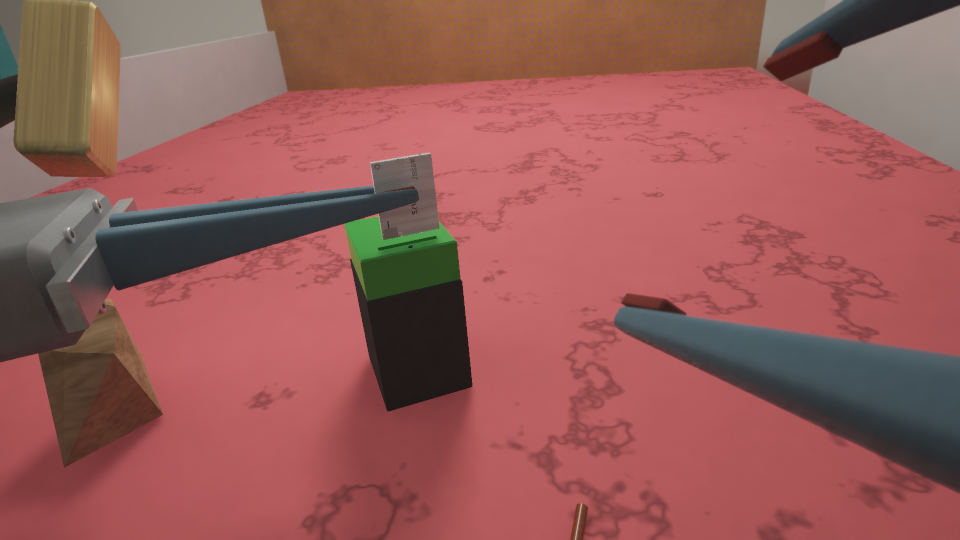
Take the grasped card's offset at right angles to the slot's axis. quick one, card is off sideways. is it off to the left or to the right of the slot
to the right
